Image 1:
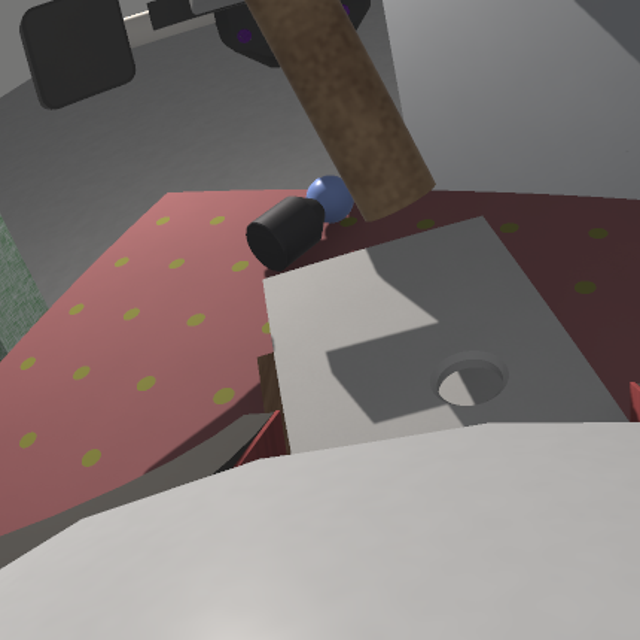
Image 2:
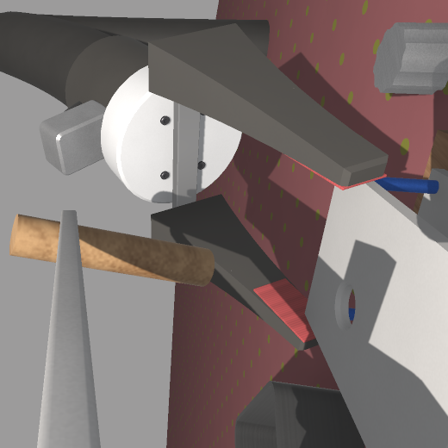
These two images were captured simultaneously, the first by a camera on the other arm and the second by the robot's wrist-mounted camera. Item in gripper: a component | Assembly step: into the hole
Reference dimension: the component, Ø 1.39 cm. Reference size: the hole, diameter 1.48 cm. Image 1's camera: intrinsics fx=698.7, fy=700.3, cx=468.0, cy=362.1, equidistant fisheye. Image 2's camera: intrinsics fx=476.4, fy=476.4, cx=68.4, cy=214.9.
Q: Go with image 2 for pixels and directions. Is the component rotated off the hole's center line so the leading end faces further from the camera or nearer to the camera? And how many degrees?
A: 24 degrees further

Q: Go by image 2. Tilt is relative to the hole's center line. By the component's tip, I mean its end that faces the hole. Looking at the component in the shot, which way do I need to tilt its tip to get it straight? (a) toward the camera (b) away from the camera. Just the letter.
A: a

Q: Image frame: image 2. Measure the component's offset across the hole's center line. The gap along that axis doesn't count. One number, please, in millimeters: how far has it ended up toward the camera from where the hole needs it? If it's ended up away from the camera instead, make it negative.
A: +1.1 mm

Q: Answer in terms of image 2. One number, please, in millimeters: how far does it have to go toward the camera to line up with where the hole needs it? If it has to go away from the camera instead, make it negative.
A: -1.1 mm

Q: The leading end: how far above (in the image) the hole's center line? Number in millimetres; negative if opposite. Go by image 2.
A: 8.2

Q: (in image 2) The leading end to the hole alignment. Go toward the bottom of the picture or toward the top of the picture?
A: Down

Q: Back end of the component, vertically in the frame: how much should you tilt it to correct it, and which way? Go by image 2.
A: 3°, down

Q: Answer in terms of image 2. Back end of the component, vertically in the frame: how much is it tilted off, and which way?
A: 3°, up
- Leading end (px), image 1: (400, 201)
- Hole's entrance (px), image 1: (469, 377)
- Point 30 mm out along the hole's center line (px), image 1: (451, 264)
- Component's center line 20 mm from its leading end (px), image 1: (345, 100)
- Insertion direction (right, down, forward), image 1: [0.12, 0.74, 0.67]
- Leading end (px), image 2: (204, 267)
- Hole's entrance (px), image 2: (344, 305)
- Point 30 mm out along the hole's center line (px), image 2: (253, 295)
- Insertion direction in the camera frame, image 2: [0.98, 0.09, -0.18]
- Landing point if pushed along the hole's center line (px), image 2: (346, 281)
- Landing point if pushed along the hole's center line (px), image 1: (439, 396)

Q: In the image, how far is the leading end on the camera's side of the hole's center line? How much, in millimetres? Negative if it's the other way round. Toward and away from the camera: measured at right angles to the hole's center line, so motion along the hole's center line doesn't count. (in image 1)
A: 4.3

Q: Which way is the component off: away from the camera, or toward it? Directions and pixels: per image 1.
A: toward
